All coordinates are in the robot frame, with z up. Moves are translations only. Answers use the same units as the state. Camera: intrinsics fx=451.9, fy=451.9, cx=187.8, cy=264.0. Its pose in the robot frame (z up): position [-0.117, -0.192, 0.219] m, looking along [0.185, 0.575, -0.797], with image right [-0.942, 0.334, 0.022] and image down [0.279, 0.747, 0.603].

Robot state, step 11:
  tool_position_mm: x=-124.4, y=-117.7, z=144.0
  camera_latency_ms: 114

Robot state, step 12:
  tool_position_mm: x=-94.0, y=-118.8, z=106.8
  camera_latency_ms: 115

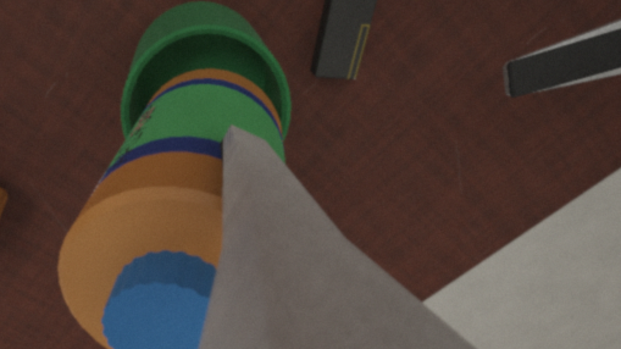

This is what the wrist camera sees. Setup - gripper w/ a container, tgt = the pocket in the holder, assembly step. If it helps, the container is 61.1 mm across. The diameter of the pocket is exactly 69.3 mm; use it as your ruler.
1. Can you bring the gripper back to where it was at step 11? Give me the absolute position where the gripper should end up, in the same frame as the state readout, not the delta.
x=-124.4, y=-117.7, z=144.0
